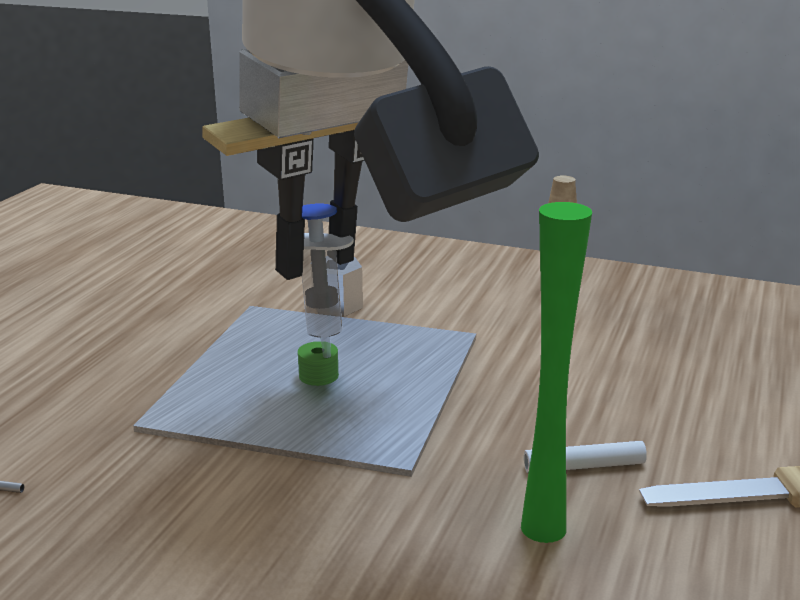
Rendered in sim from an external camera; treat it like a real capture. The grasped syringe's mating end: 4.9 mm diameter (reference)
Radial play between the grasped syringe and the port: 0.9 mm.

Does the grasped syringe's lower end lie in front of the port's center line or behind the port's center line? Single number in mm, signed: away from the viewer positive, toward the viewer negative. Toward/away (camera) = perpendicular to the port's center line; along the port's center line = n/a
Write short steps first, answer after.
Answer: Leading end at (326, 356), port at (317, 350)
Gap along the axis ≈ 0.3 mm
Pushed straight in, it lands at (326, 356)
Its miss has a component of 6.7 px toward the viewer
Scale that way ≈ 0.93 px/mm
Offset = 6.7 / 0.93 = 7.2 mm
Answer: -7.2
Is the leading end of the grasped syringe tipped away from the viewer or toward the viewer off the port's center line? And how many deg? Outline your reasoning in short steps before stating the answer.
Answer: If it were straight, the grasped syringe would be seen about 62° from end-on
It's seen about 65° from end-on
Its rear end leans 65 - 62 = 3° away from the viewer, so its leading end points toward the viewer
Answer: Toward, 3 degrees
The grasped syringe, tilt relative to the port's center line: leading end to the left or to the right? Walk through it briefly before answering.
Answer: Leading end at (326, 356)
50 mm back along its center line: (318, 263)
If it were straight, that would be at (323, 265)
The difference has a component of 4.2 px to the left
At about 2.07 px/mm, that's 4.2 / 2.07 = 2.0 mm
Its rear end leans asin(2.0 / 50) = 2° that way, so its leading end points to the right
Answer: Right
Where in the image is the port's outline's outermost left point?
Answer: (311, 350)
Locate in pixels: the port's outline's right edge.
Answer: (324, 350)
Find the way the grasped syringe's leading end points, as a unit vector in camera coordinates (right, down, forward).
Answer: [0.05, 0.93, 0.37]
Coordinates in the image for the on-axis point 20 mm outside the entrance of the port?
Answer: (316, 315)
